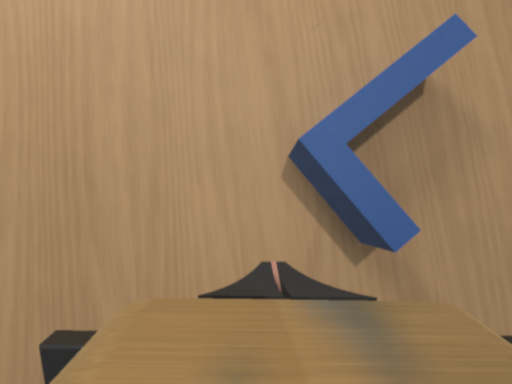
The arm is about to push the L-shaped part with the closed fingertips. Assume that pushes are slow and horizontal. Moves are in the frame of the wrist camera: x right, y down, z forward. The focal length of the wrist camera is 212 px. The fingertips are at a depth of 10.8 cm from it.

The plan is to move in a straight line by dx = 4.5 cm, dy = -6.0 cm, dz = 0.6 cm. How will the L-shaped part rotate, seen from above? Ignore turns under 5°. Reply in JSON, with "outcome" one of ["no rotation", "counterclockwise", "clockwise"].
{"outcome": "no rotation"}

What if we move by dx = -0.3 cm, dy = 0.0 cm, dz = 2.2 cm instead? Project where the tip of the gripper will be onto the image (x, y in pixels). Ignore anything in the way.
[264, 259]

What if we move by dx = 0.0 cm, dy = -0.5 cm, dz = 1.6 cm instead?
[270, 253]

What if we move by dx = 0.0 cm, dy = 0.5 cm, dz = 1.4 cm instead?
[270, 271]

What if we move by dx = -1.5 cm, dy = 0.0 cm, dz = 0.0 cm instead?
[243, 273]
